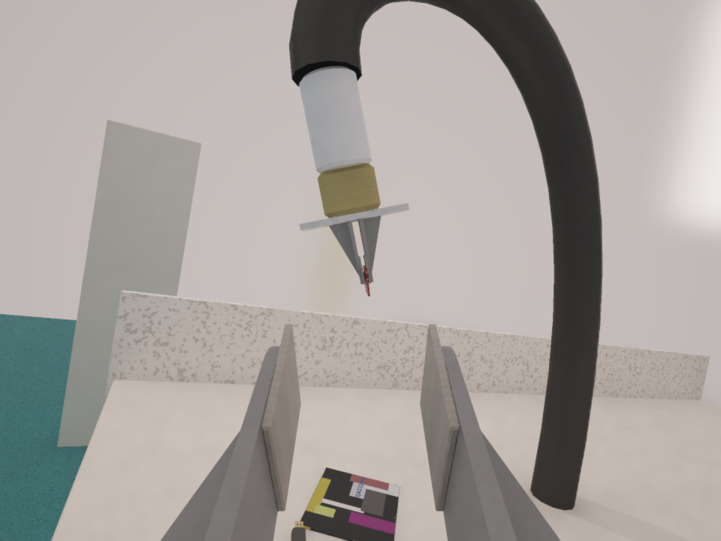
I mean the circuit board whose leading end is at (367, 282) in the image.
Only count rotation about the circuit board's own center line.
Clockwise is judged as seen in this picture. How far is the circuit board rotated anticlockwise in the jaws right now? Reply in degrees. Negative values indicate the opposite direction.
-5
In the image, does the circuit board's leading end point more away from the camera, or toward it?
Toward
